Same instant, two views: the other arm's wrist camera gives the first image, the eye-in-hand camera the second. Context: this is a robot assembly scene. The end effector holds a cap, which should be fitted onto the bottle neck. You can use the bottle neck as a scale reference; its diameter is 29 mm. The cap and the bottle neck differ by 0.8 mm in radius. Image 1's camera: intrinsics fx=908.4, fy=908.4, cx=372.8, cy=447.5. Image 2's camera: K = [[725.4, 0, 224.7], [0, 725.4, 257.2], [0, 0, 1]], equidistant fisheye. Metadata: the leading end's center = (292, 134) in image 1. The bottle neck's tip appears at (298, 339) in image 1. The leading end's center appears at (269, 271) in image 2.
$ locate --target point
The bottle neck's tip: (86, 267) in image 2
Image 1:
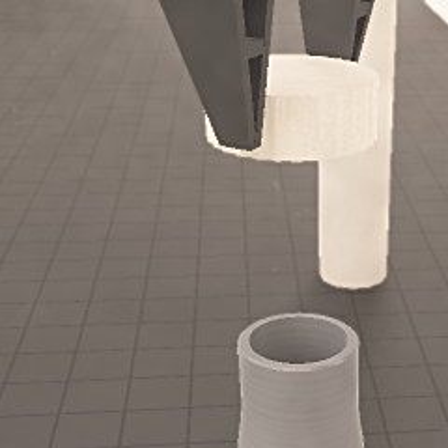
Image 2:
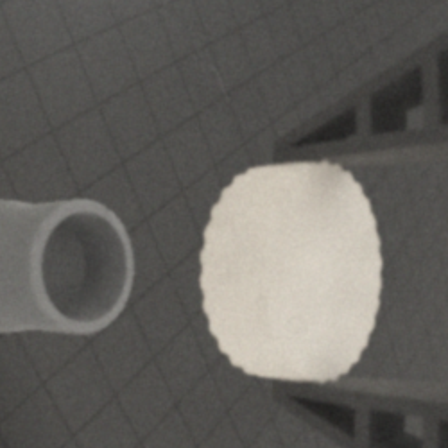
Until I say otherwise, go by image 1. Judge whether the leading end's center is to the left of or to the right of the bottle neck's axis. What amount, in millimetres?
Left, 0.2 mm
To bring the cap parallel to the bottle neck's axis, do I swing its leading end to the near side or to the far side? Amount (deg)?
0°
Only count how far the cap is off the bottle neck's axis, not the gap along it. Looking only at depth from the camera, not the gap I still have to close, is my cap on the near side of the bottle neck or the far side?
It's on the far side.
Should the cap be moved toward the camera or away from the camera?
toward the camera
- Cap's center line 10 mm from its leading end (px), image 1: (291, 85)
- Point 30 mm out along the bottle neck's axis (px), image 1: (295, 218)
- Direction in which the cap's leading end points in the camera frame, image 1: [-0.03, 0.82, 0.57]
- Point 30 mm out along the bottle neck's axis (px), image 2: (189, 267)
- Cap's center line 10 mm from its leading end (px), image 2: (319, 271)
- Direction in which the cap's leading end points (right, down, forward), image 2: [-0.77, 0.00, 0.64]
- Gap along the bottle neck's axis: 48.0 mm
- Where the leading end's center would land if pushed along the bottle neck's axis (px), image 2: (88, 269)
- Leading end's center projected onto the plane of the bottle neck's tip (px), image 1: (297, 337)
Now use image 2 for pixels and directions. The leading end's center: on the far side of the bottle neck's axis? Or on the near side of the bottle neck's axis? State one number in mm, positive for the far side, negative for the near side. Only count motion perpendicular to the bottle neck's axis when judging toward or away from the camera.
+0.6
